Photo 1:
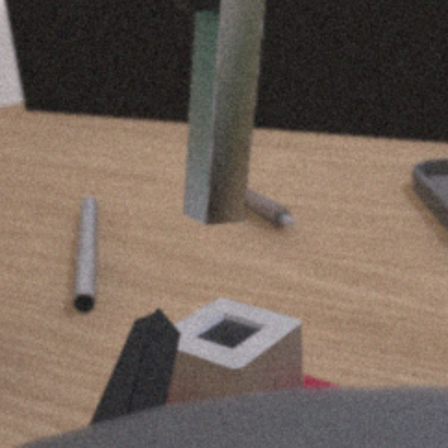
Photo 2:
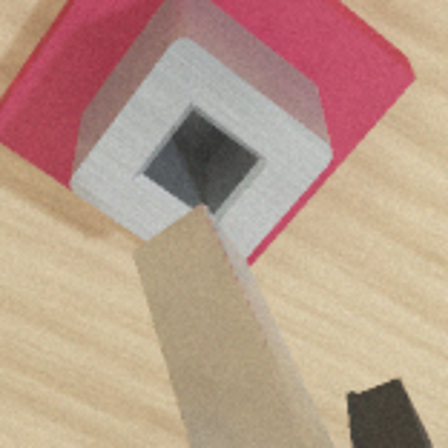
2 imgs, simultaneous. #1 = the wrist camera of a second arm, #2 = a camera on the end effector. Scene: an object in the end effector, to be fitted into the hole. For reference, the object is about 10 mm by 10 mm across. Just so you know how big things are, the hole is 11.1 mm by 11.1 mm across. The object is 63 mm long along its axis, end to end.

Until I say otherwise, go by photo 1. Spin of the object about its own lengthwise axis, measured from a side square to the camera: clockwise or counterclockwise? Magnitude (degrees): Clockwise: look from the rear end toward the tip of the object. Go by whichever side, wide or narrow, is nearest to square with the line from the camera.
32.3° counterclockwise
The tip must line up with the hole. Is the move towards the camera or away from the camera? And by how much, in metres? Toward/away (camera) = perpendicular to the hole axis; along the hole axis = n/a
0.001 m towards
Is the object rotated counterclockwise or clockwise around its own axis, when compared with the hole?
Clockwise
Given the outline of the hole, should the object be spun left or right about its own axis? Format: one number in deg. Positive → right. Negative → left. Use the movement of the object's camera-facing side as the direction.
+19.5
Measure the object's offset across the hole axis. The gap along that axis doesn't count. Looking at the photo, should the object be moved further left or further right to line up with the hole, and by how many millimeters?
Further right, 1 mm
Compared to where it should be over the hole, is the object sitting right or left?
left
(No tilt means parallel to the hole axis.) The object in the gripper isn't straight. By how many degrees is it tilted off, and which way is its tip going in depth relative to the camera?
3.3°, tip toward the camera
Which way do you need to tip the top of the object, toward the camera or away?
toward
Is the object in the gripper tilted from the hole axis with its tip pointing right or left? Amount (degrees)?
9.0° left
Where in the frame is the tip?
(213, 217)
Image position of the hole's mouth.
(228, 329)
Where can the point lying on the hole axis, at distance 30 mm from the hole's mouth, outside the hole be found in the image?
(218, 206)
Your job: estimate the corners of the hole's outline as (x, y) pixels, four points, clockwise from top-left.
(194, 334), (224, 315), (261, 325), (232, 346)
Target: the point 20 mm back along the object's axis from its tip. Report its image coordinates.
(220, 123)
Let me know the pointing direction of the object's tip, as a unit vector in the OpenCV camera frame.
[-0.13, 0.93, 0.34]
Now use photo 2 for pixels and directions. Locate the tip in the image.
(191, 260)
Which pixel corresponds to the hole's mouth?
(200, 169)
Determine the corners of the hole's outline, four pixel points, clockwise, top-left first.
(192, 112), (260, 162), (208, 223), (142, 177)
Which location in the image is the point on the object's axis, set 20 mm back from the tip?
(222, 341)
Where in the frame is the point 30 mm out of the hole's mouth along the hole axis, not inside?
(203, 280)
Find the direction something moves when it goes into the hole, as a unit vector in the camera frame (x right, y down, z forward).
[-0.04, -0.62, 0.78]
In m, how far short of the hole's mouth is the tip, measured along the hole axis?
0.027 m
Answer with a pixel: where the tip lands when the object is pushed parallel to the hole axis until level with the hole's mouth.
(190, 161)
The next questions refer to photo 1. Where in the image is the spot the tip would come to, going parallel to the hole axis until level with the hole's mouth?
(222, 328)
